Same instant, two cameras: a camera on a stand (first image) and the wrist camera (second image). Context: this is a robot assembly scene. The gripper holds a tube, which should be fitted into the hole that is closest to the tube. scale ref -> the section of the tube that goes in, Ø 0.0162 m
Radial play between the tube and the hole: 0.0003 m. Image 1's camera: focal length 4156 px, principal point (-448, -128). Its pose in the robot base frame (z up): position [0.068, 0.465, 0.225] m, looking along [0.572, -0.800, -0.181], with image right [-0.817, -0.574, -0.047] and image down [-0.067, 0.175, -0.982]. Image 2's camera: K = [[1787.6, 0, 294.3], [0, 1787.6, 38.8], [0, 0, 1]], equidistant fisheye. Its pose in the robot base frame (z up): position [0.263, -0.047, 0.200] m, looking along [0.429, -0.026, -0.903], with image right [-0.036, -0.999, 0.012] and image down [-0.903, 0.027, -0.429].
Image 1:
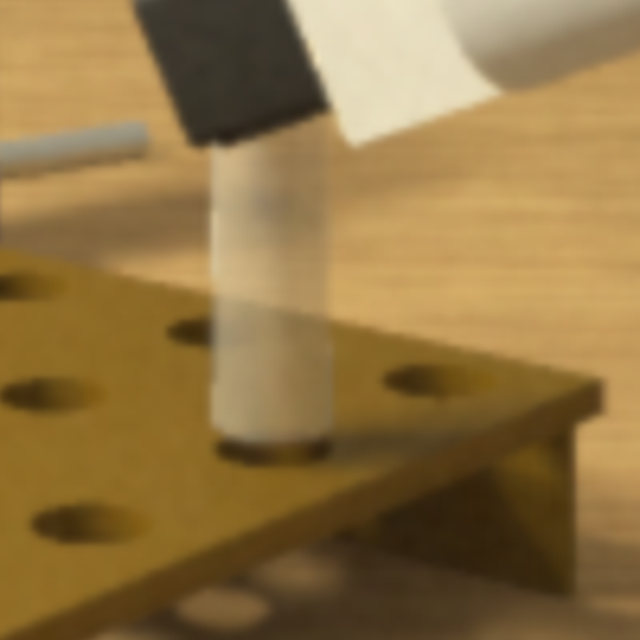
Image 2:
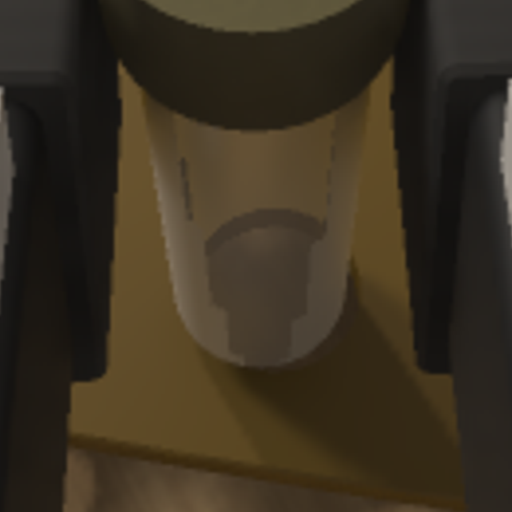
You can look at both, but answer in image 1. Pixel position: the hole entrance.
(272, 449)
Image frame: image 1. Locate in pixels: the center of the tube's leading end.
(273, 430)
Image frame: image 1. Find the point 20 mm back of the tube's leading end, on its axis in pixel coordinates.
(271, 293)
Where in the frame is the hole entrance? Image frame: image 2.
(274, 288)
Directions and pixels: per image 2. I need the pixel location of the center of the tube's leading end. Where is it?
(259, 288)
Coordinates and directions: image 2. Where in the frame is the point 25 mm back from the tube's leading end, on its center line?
(257, 196)
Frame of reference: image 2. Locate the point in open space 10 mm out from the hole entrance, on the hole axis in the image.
(275, 256)
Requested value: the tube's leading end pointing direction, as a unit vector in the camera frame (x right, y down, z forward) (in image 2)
[-0.01, 0.43, 0.90]
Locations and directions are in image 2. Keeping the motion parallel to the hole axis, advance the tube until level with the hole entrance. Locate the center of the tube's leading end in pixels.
(260, 298)
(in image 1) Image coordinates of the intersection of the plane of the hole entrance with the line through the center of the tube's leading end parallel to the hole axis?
(274, 453)
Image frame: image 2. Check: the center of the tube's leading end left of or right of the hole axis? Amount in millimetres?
1 mm left
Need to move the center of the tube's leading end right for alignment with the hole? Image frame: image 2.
Yes
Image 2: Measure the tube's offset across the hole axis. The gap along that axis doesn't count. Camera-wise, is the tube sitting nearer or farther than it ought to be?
nearer
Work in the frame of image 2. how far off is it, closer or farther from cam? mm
closer, 1 mm
